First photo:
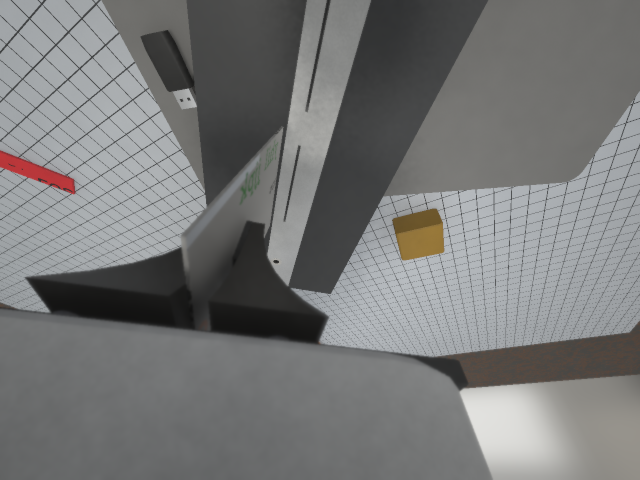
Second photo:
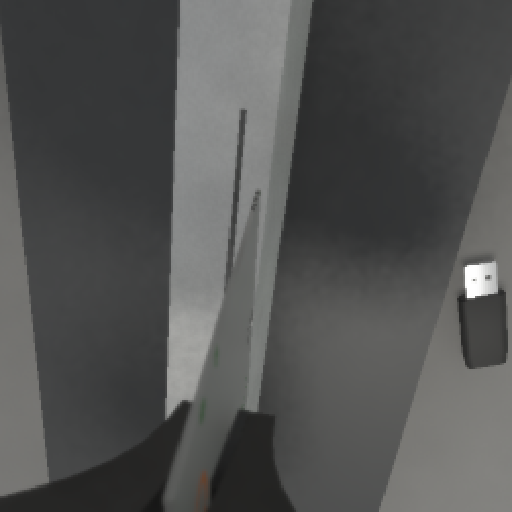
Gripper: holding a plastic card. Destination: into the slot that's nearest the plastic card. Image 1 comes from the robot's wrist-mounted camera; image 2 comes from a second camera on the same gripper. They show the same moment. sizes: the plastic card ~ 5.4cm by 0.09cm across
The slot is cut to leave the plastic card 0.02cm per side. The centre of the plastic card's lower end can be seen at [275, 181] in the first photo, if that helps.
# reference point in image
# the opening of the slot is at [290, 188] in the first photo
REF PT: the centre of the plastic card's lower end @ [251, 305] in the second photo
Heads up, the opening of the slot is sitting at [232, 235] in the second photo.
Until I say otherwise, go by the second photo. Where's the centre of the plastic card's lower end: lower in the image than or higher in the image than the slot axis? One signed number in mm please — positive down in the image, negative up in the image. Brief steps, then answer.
Tip at [251, 305], slot at [232, 235]
Gap along the axis ≈ 13.4 mm
Pushed straight in, it lands at [261, 290]
Its miss has a component of 55.6 px down in the image
Scale that way ≈ 4.08 px/mm
Offset = 55.6 / 4.08 = 13.6 mm
Final answer: 13.6
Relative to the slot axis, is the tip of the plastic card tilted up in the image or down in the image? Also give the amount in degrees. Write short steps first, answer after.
Tip at [251, 305]
50 mm back along its center line: [221, 446]
If it were straight, that would be at [191, 398]
The difference has a component of 52.1 px down in the image
At about 5.39 px/mm, that's 52.1 / 5.39 = 9.7 mm
Its rear end leans asin(9.7 / 50) = 11° that way, so its tip points up in the image
Final answer: 11° up
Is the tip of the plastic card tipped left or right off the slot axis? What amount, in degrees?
3° left
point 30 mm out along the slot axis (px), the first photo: [284, 224]
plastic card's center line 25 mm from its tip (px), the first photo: [261, 205]
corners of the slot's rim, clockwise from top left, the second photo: [239, 113], [246, 115], [225, 335], [220, 334]
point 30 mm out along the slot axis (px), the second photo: [198, 263]
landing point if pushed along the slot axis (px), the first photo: [278, 167]
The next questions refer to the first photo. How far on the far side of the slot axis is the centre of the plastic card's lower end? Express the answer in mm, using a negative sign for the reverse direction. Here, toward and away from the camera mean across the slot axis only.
-11.6
